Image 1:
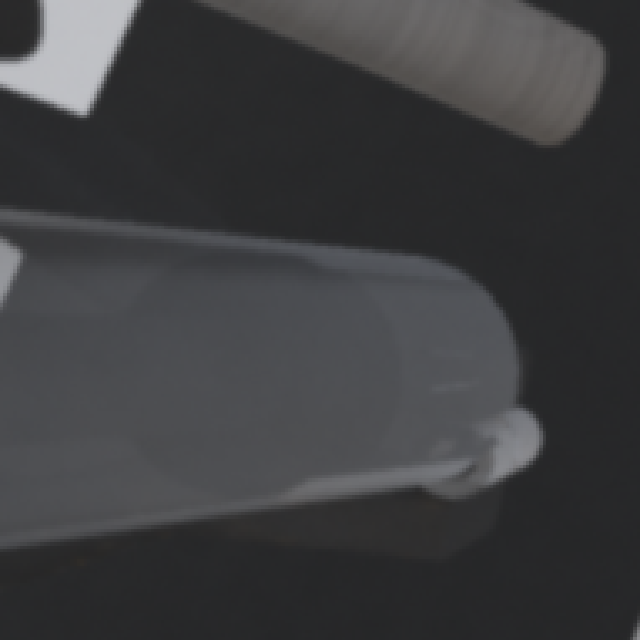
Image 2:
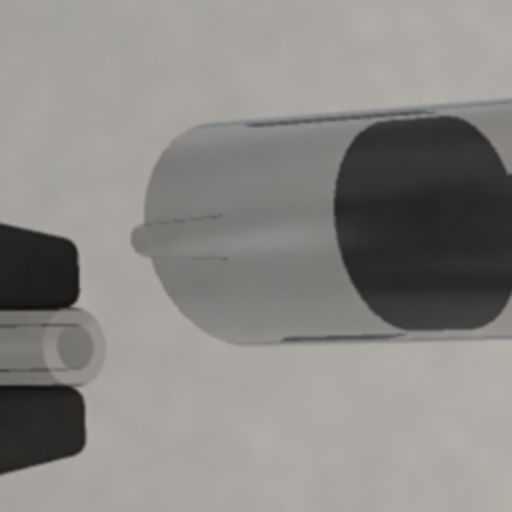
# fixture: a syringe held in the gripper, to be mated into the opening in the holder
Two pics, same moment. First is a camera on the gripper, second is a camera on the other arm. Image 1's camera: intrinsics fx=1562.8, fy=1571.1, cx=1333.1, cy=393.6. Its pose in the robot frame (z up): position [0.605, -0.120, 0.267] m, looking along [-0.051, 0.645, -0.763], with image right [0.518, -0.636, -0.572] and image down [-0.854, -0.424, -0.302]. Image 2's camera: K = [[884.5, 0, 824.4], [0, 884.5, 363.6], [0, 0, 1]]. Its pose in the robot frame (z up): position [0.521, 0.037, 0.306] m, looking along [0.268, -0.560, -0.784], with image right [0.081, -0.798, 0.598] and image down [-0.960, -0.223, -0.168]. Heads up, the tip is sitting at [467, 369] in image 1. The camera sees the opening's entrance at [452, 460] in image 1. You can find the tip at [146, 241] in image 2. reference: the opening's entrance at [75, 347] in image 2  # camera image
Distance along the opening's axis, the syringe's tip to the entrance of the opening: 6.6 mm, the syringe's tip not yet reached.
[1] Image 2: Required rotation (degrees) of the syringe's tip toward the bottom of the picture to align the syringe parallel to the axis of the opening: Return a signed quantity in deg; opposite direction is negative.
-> -1
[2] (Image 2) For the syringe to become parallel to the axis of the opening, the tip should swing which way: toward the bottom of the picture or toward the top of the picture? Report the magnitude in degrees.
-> Up, 1°
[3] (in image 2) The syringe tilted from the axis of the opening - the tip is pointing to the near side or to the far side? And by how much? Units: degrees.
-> Far side, 14°
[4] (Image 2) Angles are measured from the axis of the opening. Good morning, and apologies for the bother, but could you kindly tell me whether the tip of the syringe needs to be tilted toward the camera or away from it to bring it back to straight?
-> Toward
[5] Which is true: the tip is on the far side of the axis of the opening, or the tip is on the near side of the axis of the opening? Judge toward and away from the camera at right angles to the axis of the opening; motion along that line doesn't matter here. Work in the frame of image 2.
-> Far side
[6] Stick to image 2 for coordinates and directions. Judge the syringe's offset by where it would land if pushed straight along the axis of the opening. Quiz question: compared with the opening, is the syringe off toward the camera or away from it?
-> Away from it
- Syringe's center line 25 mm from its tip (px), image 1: [320, 372]
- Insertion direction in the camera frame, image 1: [-0.26, -0.09, 0.96]
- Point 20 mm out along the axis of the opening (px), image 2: [278, 344]
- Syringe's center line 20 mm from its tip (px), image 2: [316, 232]
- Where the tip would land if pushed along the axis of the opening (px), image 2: [79, 241]
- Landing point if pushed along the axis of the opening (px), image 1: [484, 365]
